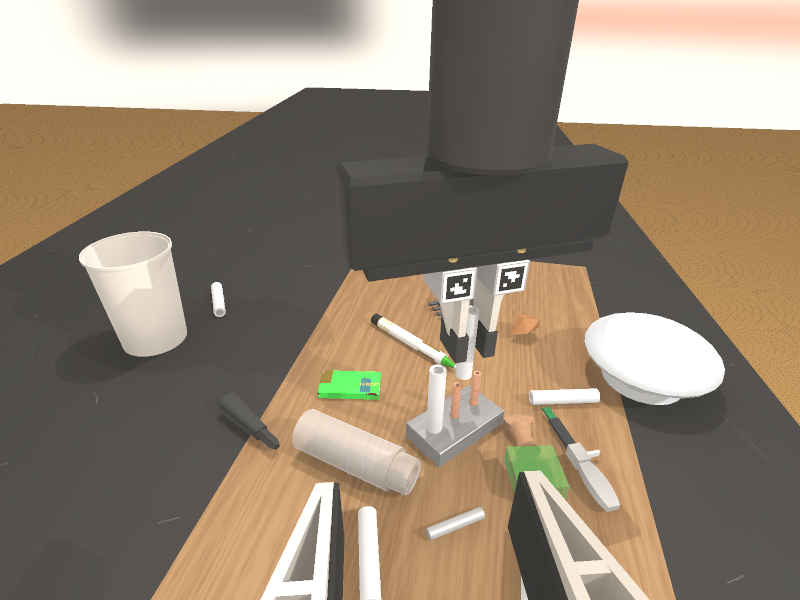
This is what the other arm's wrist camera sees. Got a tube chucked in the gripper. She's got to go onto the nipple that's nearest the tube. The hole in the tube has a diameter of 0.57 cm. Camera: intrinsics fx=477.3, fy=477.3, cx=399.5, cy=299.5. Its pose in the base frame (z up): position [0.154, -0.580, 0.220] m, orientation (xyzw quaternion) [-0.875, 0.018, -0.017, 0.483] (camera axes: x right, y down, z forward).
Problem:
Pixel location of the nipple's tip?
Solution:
(457, 384)

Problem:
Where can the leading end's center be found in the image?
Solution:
(463, 374)

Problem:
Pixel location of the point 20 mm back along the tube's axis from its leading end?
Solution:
(466, 346)

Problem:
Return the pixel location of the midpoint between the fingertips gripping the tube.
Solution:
(466, 347)

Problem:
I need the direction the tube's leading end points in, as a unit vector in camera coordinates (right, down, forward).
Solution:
[-0.01, 0.85, 0.53]

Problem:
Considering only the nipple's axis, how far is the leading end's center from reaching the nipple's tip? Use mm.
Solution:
7 mm

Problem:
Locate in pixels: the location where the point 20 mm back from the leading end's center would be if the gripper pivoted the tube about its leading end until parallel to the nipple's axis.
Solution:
(466, 346)

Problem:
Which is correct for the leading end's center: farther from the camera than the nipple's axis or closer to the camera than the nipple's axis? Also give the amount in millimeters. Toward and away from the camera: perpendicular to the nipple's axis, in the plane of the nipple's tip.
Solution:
1 mm farther

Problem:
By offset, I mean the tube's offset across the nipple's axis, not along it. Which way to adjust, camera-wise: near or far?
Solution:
Near.

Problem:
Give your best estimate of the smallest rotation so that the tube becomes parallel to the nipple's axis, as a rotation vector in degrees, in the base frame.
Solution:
[0, 0, 0]

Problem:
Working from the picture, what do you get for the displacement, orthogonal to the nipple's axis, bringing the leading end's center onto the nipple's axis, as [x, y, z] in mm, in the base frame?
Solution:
[-3.0, -0.6, 0.0]

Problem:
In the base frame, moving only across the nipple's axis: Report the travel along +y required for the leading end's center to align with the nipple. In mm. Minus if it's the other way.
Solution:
-1
